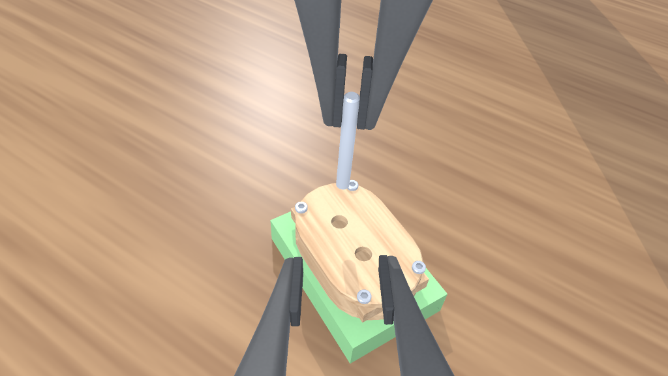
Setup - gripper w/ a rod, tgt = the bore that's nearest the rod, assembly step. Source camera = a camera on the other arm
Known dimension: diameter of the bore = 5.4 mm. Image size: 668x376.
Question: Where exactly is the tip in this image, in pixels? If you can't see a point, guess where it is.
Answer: (342, 185)
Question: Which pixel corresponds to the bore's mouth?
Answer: (339, 221)
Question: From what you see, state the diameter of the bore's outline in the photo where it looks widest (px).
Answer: 17 px
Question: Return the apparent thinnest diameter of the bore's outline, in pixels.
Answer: 13 px
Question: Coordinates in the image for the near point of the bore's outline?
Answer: (338, 228)
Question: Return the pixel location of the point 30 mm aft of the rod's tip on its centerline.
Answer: (350, 112)
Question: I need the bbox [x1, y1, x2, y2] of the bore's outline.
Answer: [331, 215, 347, 228]
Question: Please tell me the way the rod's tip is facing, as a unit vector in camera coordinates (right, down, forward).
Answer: [-0.05, 0.62, 0.78]
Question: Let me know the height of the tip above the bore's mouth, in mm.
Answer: 14.6 mm
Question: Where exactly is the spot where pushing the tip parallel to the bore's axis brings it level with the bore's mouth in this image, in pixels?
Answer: (339, 215)
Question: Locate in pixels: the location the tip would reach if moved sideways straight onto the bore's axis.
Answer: (342, 192)
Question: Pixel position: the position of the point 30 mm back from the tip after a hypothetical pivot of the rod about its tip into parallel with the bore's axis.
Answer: (349, 108)
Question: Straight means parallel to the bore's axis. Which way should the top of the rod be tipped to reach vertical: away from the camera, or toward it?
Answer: away
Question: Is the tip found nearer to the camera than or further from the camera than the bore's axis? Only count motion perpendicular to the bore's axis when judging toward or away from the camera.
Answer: further
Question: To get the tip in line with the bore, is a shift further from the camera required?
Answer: no
